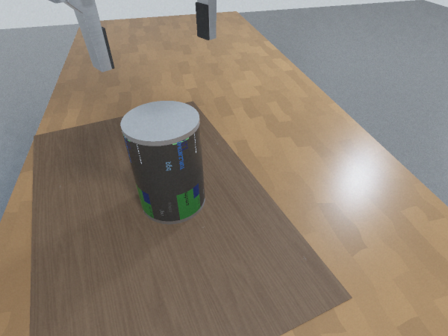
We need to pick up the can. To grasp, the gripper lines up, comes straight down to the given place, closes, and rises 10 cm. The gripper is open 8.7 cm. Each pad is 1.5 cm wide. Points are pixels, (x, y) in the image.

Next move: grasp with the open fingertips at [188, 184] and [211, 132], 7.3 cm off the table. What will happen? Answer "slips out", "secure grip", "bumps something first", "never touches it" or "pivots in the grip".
slips out
